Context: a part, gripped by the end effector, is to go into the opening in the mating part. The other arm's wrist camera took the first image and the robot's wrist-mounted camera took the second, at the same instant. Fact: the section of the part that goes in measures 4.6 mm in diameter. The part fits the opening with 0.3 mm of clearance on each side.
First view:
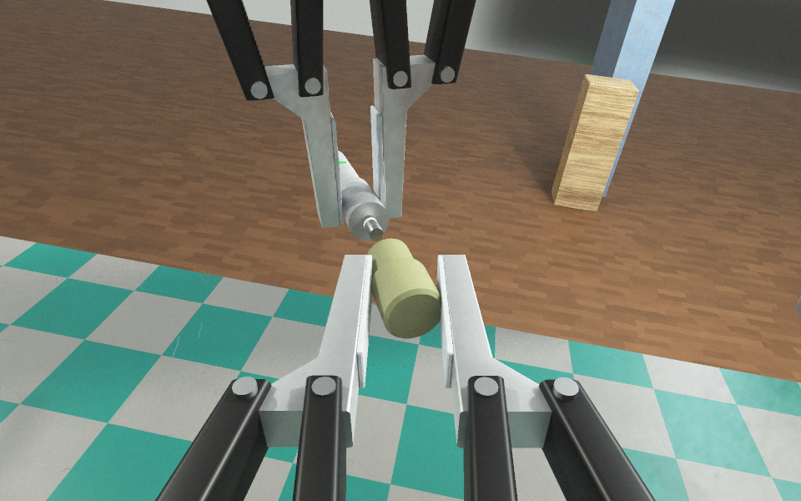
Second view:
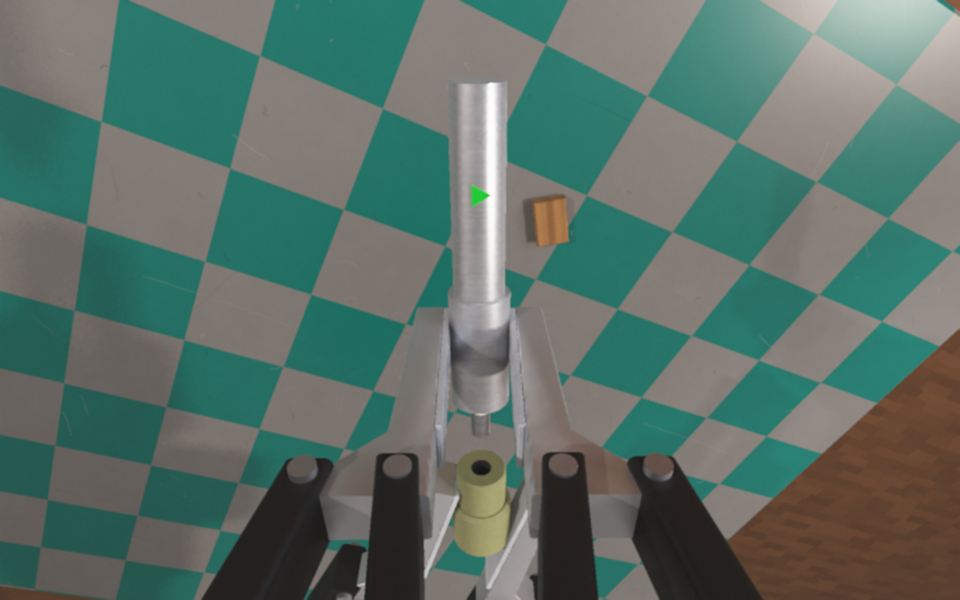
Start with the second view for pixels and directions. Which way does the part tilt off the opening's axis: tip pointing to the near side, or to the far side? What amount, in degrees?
Near side, 7.1°
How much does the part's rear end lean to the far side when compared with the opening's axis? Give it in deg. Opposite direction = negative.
7.1
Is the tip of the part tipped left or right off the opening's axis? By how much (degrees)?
Right, 0.2°
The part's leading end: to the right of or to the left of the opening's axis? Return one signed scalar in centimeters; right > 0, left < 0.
0.0
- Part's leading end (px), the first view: (376, 234)
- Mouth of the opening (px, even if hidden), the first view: (387, 256)
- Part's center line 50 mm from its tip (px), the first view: (346, 184)
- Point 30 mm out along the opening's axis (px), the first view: (364, 208)
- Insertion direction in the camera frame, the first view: [0.28, 0.53, -0.80]
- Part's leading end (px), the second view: (480, 432)
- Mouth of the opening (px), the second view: (481, 467)
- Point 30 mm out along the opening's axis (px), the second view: (480, 378)
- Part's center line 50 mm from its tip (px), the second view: (478, 241)
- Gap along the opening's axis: 1.3 cm
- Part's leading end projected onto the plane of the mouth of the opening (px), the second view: (480, 467)
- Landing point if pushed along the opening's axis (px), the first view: (387, 256)
